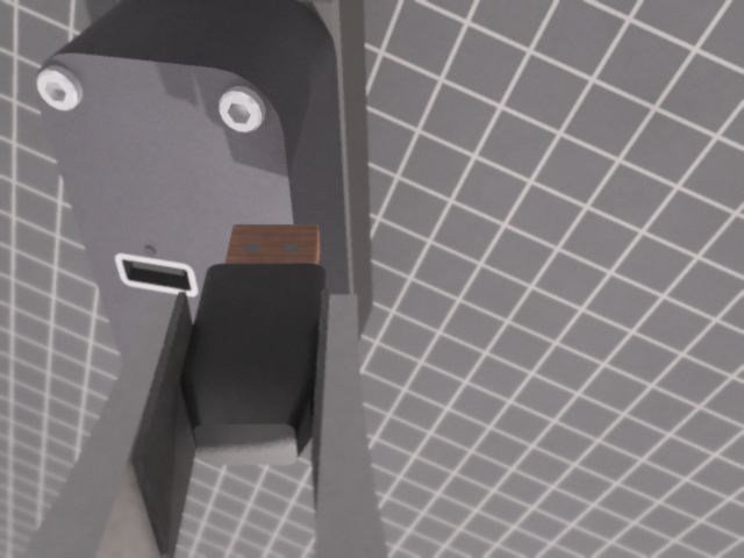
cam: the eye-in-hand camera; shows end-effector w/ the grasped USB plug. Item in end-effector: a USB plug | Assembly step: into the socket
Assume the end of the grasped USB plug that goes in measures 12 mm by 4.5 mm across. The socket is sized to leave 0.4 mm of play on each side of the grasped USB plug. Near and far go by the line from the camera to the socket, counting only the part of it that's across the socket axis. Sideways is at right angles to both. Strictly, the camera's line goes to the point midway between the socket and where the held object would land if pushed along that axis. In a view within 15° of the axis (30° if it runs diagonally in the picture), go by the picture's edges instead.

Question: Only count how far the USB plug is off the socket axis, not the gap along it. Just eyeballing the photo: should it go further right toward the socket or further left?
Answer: It should go further left.

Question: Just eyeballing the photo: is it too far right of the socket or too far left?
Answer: It's too far right.

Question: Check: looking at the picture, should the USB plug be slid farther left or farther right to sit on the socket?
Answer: Farther left

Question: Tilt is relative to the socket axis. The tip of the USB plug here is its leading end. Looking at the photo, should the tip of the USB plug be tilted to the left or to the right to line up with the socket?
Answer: To the right.

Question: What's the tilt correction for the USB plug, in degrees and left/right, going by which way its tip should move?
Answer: 12° right

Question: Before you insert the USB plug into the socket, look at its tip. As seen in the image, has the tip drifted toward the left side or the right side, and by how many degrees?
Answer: The left side, 12 degrees

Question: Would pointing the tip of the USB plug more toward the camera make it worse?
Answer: No

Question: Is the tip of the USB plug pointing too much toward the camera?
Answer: No

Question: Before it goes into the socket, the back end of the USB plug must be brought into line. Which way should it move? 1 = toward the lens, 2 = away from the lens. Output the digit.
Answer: 2

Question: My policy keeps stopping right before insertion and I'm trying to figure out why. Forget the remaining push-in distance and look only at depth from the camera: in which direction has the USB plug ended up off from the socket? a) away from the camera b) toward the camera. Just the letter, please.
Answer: b

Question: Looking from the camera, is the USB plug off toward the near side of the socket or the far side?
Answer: Near side

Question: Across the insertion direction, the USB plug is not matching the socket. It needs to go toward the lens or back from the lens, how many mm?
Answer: Back from the lens, 32.6 mm.
